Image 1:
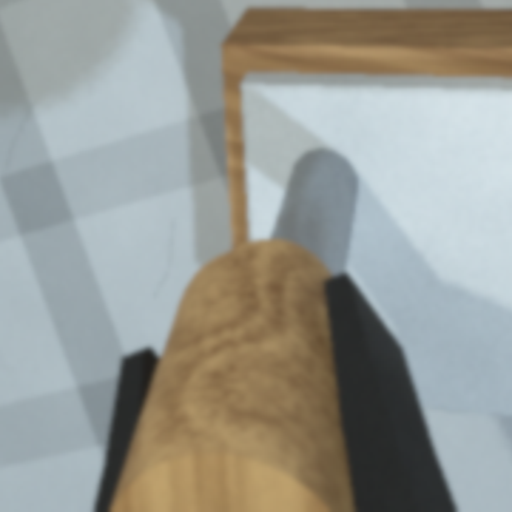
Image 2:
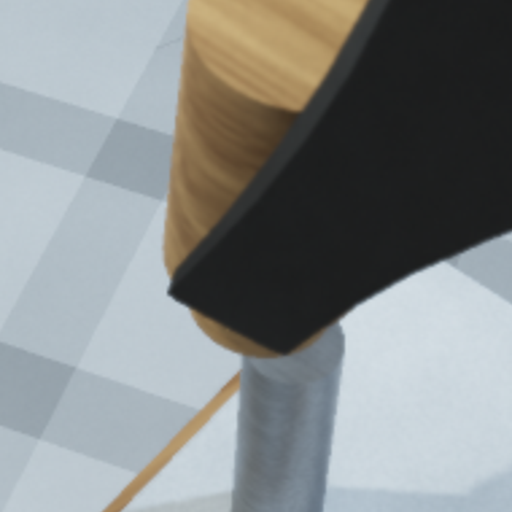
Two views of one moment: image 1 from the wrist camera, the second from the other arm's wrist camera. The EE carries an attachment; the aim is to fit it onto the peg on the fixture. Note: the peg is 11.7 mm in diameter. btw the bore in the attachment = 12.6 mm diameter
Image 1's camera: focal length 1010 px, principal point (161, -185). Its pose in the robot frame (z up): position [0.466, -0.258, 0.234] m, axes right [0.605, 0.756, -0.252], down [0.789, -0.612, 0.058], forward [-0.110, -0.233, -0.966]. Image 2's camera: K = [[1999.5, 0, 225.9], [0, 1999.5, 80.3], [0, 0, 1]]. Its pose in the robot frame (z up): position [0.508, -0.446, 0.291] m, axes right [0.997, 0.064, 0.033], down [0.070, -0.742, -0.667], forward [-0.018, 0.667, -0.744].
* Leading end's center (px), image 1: (275, 299)
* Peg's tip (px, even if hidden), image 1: (295, 305)
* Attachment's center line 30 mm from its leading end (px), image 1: (248, 466)
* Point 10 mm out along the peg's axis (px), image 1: (285, 348)
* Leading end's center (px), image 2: (260, 298)
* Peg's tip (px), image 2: (294, 340)
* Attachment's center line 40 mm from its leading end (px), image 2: (301, 50)
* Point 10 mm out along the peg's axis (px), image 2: (299, 288)
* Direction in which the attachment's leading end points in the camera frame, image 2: [-0.09, 0.68, 0.73]
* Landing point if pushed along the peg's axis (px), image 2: (258, 330)
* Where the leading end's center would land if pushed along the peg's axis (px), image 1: (282, 275)
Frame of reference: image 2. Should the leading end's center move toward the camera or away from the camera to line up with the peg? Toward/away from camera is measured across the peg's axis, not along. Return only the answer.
Toward
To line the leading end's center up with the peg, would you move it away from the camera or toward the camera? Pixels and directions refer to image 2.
Toward
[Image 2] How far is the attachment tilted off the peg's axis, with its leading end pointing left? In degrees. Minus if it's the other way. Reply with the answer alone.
3.0
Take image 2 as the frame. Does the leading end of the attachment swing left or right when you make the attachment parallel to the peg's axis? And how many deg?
Right, 3.0 deg
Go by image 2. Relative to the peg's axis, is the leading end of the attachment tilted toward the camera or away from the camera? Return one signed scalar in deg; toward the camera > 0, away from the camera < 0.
1.5
